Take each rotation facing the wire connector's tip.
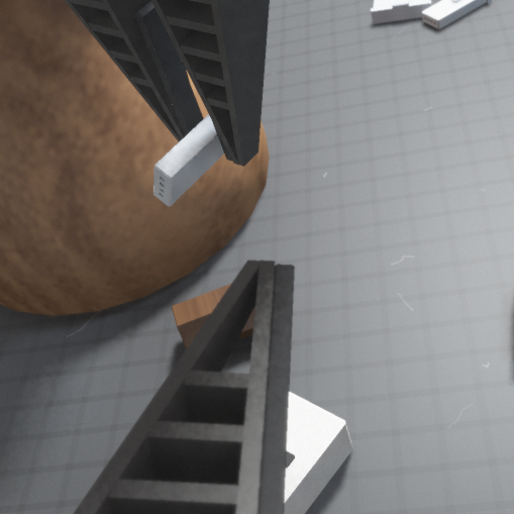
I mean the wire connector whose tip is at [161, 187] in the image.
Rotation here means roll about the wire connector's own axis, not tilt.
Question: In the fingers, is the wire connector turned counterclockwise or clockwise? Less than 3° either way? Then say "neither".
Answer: Clockwise
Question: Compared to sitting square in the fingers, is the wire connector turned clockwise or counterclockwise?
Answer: Clockwise
